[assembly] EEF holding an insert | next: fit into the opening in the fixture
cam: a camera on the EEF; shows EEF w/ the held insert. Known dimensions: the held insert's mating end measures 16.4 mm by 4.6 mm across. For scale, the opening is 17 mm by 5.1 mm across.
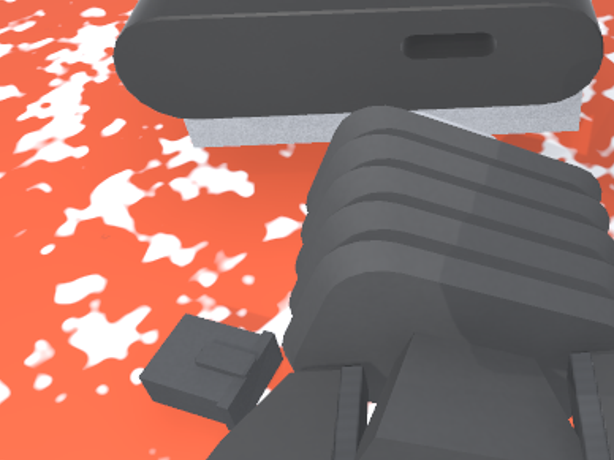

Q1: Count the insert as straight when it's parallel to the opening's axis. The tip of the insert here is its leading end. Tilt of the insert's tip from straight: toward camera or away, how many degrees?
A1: Away, 2°
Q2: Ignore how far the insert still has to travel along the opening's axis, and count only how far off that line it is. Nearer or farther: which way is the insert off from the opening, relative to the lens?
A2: Farther
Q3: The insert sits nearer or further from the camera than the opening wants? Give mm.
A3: Further, 2 mm.
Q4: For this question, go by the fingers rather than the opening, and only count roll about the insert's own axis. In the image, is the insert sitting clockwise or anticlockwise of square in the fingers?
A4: clockwise
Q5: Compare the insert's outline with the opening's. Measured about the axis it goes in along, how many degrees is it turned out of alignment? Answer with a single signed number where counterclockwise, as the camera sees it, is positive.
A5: -26 degrees
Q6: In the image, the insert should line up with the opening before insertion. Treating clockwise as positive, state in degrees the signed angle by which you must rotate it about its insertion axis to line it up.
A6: -26°
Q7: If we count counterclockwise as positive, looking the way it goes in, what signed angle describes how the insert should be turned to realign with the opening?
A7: 26°
